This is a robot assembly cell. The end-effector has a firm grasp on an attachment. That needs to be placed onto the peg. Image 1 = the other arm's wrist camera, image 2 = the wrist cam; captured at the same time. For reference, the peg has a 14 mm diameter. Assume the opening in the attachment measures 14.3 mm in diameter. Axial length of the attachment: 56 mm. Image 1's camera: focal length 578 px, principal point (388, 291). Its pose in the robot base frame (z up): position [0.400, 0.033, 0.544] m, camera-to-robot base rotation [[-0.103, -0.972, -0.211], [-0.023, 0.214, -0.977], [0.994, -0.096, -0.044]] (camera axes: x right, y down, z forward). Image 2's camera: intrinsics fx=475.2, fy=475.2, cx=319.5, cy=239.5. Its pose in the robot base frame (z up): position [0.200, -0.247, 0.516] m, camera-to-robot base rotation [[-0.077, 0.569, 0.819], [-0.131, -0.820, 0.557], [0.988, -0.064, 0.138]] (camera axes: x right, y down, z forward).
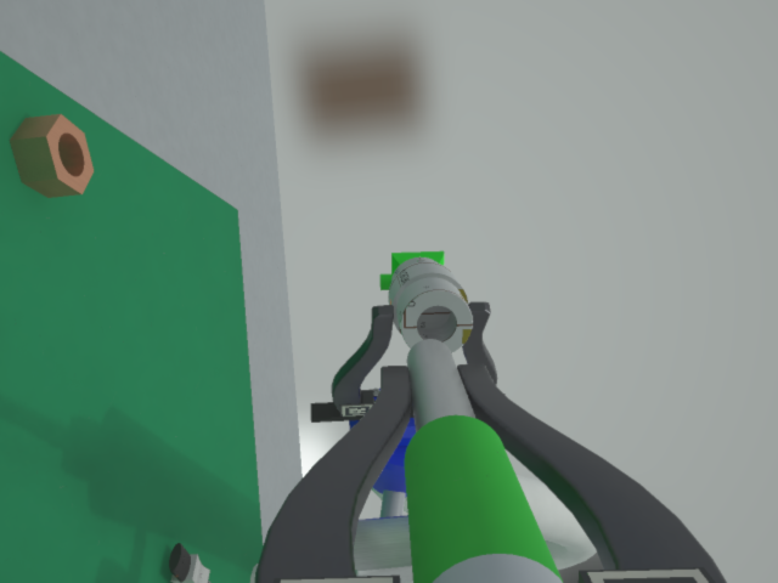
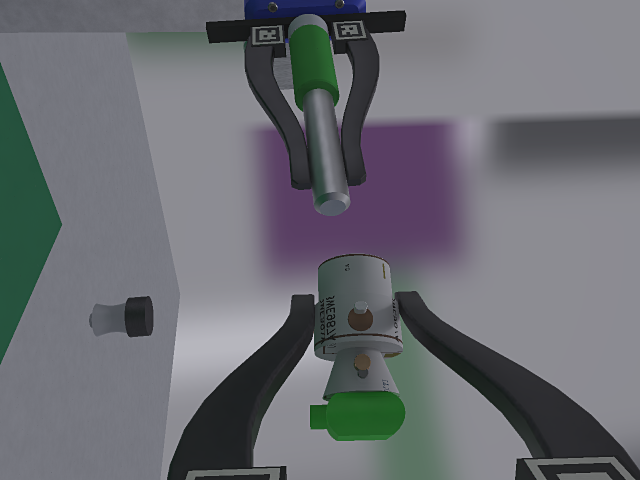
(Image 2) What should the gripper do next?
Tilt the attachment's tail end 5.0 deg right and 6.5 deg to the near side, pivoting on its leading end. Shift the attachment 4 mm left and 4 mm to the near side. Then push it straight on.
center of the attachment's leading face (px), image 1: (436, 324)
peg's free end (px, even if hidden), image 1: (429, 358)
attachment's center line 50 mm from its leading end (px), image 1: (417, 280)
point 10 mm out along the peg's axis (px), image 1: (426, 348)
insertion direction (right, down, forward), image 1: [0.01, 0.21, -0.98]
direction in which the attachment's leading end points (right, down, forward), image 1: [0.09, 0.33, -0.94]
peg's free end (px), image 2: (332, 208)
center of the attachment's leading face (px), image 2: (353, 268)
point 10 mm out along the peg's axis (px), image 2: (335, 229)
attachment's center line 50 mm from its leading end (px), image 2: (362, 416)
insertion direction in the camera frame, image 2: [-0.10, -0.82, 0.56]
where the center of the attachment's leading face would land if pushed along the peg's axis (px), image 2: (344, 213)
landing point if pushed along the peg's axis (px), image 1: (444, 346)

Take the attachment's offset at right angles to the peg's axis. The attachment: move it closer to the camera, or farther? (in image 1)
Farther

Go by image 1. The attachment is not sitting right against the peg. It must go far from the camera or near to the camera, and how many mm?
Far from the camera, by 2 mm.

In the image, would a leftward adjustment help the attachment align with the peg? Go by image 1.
Yes

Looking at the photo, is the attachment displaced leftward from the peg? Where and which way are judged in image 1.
No
